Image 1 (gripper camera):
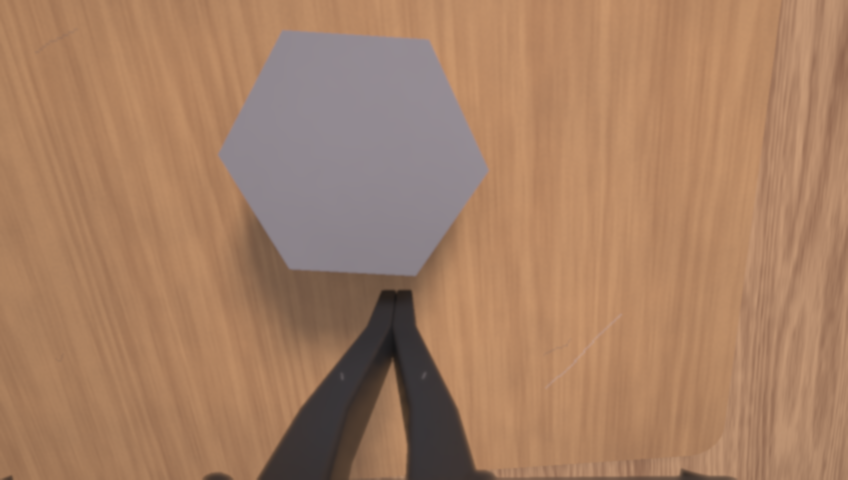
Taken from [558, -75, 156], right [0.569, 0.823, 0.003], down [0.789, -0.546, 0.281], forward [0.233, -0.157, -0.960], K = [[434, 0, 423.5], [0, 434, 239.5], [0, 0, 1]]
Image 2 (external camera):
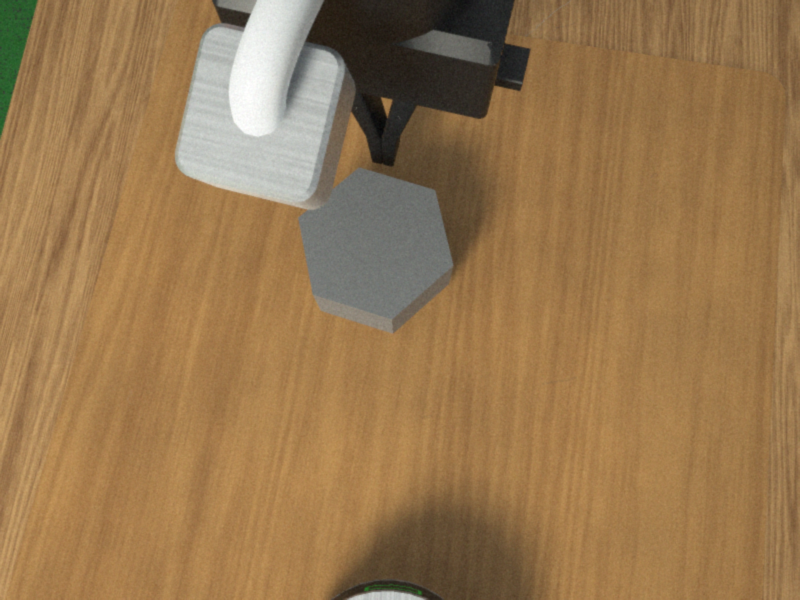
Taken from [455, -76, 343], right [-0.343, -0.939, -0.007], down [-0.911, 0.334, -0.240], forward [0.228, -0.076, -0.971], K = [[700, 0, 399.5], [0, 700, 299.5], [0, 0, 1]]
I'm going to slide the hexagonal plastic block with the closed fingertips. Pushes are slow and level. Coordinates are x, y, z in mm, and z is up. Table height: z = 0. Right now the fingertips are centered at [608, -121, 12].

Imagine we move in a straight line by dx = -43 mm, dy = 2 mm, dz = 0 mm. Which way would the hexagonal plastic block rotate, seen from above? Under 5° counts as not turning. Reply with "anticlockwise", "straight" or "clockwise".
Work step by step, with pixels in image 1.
The push goes from [397, 306] to [329, 208].
In image 1, it goes mostly up.
The center of mass is at [362, 156].
The push's line passes left of the center of mass.
Pushing up, left of the center of mass, turns it clockwise.
Answer: clockwise

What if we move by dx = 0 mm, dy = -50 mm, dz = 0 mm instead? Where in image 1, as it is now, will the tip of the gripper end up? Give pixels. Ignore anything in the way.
[290, 375]

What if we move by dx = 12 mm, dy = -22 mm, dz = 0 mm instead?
[368, 360]

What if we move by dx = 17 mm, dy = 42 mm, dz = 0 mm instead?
[519, 281]
